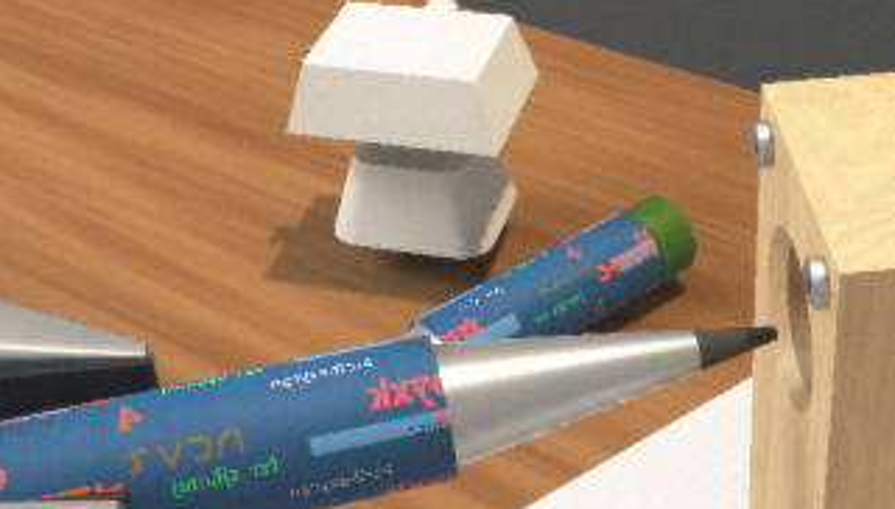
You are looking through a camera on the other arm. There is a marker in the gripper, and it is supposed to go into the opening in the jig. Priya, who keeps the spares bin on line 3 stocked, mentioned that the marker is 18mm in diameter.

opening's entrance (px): (789, 319)
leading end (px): (775, 333)
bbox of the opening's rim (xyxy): [772, 240, 808, 399]
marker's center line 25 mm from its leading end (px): (585, 374)
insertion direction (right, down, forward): [1.00, -0.09, 0.04]
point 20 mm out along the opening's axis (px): (632, 334)
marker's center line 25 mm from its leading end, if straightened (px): (579, 351)
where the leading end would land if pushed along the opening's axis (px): (789, 331)
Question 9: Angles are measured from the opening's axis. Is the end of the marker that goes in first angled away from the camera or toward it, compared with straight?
away
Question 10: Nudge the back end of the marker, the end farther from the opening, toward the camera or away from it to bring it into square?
Away from it
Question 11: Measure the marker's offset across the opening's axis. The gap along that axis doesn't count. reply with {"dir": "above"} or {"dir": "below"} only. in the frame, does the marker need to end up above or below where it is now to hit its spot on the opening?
{"dir": "above"}
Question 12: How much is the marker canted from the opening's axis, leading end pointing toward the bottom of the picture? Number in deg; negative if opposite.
-6
